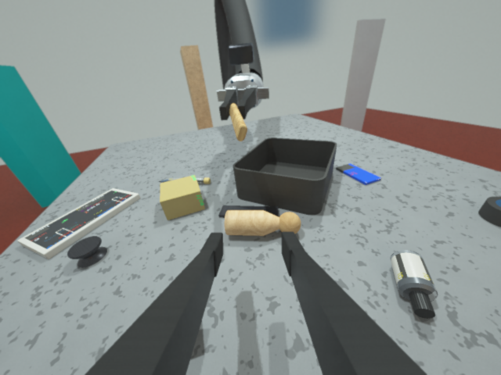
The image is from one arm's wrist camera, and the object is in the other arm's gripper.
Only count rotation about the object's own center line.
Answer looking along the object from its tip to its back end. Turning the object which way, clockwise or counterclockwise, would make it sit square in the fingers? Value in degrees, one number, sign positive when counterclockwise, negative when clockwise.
+22
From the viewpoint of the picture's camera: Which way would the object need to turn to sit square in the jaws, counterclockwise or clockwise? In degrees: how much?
Counterclockwise, 22 degrees
